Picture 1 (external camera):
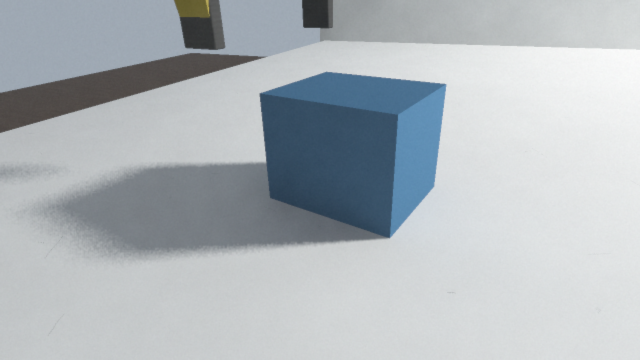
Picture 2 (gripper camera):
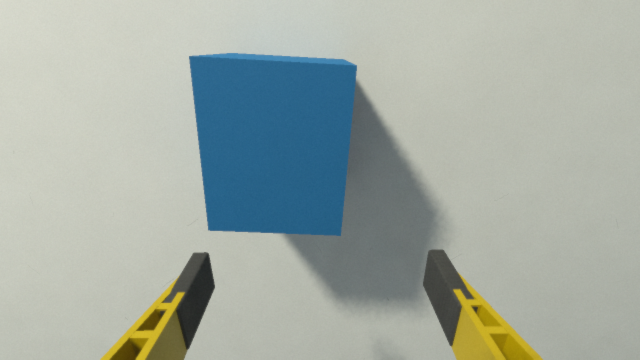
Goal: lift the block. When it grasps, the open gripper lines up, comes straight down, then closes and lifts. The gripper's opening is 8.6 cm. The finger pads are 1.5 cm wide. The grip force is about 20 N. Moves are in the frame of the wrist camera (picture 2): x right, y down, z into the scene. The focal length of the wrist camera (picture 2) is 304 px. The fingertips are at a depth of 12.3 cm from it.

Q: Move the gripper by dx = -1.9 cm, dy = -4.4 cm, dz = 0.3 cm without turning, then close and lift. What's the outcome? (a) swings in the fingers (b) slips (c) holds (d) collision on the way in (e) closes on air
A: e
